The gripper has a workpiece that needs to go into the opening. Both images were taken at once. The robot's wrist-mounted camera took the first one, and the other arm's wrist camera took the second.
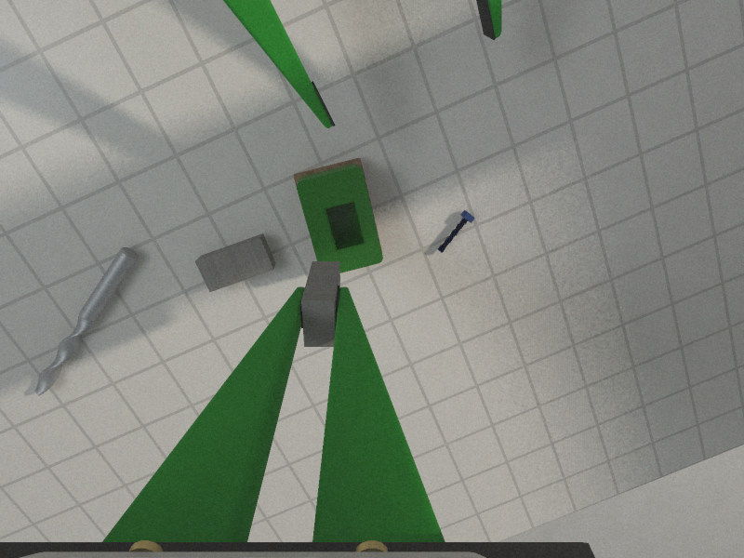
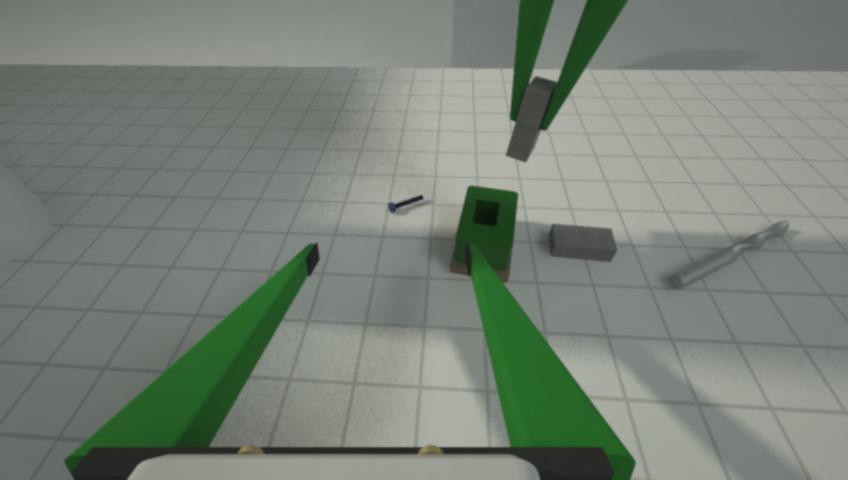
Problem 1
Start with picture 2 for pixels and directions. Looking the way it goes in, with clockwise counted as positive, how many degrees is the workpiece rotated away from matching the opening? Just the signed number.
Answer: +13

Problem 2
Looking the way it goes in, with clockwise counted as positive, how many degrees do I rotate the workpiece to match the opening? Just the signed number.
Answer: -13

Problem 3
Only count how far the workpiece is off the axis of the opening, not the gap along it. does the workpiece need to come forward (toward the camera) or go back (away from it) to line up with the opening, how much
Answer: forward, 13.3 mm

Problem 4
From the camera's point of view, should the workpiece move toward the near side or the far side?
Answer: Toward the near side.

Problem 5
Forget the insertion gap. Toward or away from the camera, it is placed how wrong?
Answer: Too far away from the camera

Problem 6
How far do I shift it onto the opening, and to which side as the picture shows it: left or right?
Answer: 13.2 mm to the left

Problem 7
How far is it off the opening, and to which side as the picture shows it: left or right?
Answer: 13.2 mm to the right

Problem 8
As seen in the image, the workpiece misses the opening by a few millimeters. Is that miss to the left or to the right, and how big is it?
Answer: To the right, 13.2 mm

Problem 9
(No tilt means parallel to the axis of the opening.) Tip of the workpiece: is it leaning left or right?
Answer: Left.

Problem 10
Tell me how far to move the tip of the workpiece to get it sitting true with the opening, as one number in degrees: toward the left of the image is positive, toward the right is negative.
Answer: -6°

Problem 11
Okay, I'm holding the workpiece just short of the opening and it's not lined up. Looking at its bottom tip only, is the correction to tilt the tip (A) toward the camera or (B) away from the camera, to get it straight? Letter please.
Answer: B

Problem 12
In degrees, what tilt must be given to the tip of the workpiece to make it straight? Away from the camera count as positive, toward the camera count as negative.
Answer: +5°

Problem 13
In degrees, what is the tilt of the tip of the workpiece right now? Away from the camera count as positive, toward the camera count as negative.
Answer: -5°
